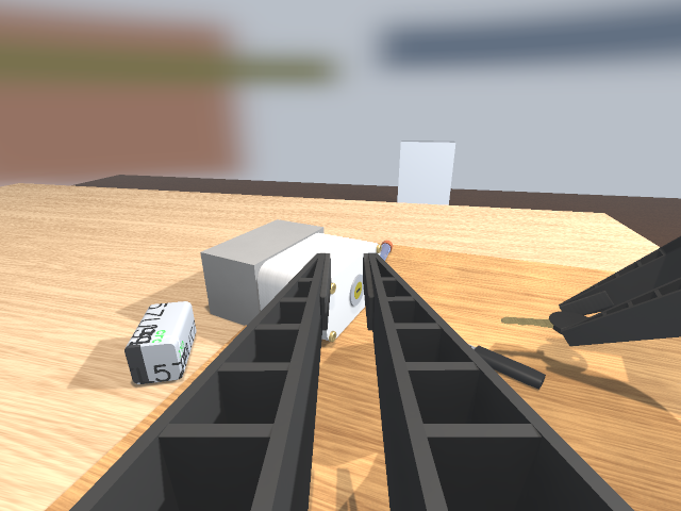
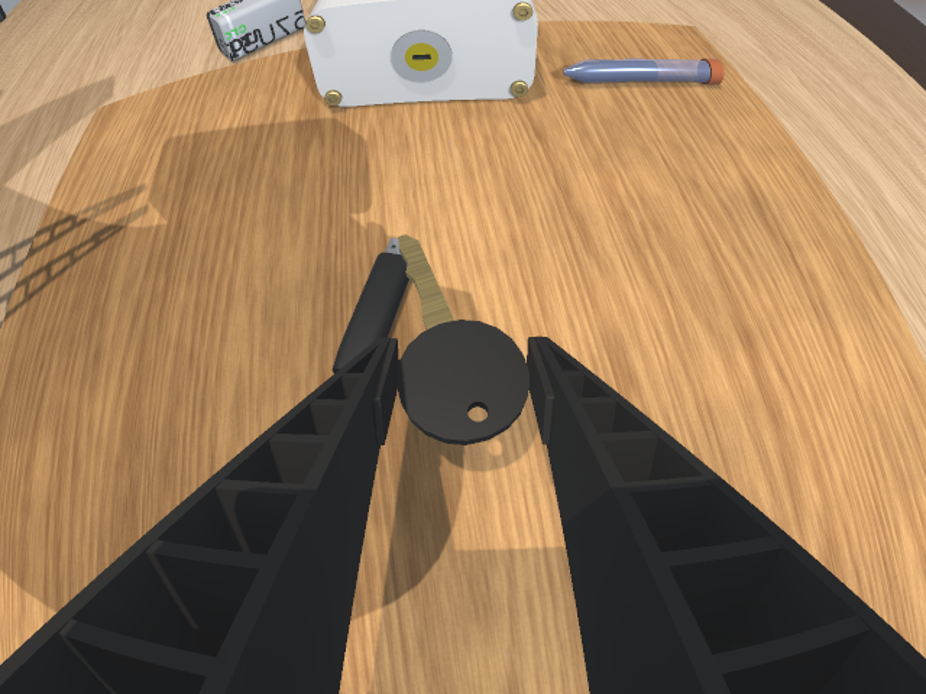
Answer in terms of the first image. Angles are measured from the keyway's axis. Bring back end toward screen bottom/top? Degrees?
Toward screen bottom, 10°
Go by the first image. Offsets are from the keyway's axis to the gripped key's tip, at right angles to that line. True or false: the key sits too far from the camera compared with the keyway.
False
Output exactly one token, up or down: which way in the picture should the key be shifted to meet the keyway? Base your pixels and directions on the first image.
down
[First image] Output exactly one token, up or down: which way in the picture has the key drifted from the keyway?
up
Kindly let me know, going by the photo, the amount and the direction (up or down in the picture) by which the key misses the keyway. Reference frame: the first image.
Up, 2.4 mm
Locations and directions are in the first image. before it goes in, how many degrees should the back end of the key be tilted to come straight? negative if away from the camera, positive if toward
+18°
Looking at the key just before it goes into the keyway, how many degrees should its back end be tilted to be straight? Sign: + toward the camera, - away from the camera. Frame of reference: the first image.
+18°
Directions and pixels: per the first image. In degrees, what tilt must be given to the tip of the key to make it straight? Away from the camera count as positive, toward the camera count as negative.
+18°
